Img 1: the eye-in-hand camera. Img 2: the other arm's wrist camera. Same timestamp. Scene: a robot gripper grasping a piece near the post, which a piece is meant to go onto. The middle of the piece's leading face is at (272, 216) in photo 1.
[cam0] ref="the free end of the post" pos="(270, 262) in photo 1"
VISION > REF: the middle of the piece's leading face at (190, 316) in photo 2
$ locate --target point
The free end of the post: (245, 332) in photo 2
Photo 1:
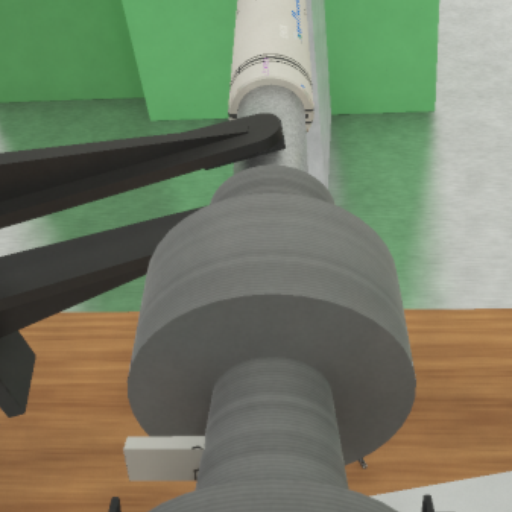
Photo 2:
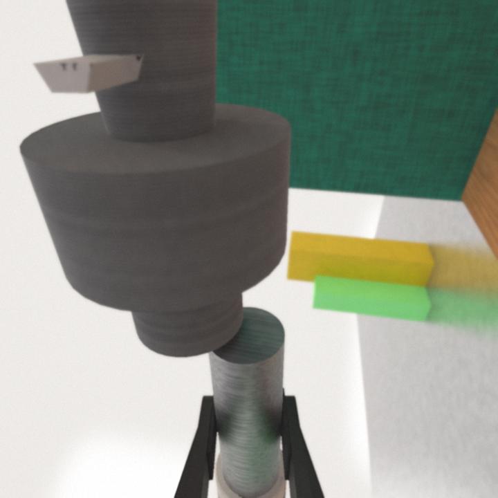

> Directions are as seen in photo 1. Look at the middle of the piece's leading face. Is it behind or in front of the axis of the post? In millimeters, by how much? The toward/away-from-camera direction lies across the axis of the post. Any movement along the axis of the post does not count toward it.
In front, 14.9 mm
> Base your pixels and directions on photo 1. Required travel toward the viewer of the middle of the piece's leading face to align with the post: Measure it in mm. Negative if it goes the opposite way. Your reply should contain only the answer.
-14.9
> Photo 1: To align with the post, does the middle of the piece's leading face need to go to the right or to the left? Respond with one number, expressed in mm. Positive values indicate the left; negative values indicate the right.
0.4
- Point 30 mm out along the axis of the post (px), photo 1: (269, 365)
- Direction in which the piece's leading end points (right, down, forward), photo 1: [-0.02, -0.62, 0.79]
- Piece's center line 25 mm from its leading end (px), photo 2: (178, 232)
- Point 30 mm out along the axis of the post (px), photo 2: (241, 227)
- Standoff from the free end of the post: 1.7 mm
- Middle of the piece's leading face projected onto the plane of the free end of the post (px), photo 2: (191, 321)
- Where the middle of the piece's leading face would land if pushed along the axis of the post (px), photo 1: (272, 211)
